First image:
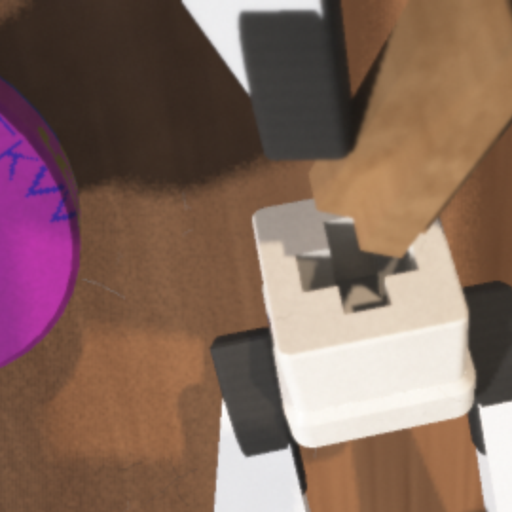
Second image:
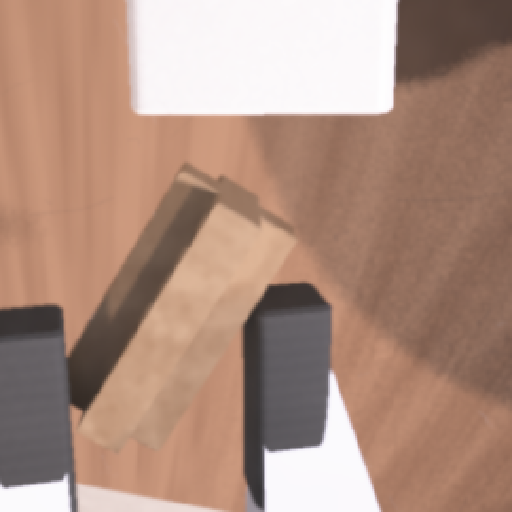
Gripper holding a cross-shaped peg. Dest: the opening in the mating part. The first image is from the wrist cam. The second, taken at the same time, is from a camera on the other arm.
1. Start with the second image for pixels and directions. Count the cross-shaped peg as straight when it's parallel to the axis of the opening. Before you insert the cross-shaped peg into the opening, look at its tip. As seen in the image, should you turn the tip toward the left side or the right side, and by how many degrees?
The left side, 32 degrees

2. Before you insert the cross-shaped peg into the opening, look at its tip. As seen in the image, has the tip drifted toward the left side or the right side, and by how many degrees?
The right side, 32 degrees

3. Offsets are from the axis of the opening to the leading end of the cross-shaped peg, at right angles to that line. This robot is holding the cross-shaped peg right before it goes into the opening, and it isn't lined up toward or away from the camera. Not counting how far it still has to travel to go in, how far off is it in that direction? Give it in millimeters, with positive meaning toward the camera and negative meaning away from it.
+1.0 mm

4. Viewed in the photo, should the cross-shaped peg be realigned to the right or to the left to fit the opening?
Right

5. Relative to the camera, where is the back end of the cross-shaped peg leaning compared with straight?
Toward the camera

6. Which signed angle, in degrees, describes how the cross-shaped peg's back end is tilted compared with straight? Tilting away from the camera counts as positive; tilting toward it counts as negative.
-2°

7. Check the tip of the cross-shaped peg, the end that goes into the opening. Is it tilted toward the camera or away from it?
Away from it
